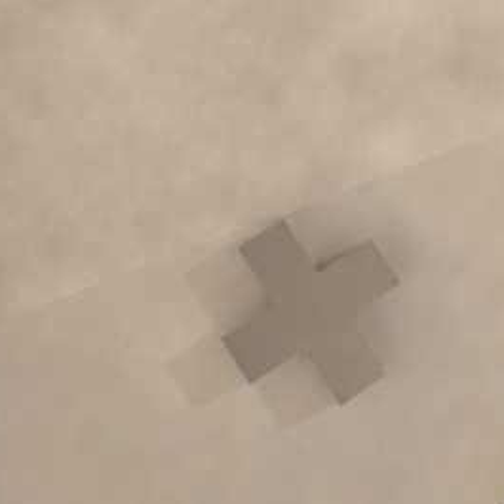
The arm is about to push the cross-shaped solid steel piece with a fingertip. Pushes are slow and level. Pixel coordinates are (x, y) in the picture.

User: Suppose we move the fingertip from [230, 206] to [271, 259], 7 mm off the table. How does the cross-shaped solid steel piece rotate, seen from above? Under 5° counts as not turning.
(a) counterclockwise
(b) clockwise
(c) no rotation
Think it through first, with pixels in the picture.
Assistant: In the picture, it goes mostly down.
The center of mass is at [311, 310].
The push's line passes through the center of mass.
Pushing down, through the center of mass, slides it with almost no turn.
Answer: c
